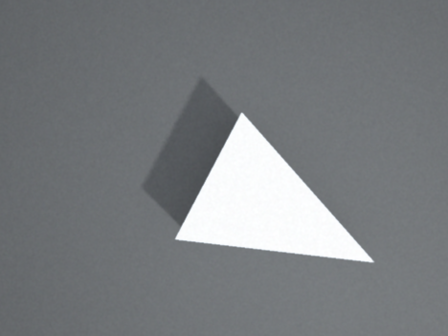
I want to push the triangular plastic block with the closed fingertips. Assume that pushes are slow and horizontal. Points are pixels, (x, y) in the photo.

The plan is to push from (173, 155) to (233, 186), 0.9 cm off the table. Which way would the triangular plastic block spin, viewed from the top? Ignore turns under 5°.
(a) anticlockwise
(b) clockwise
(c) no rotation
c
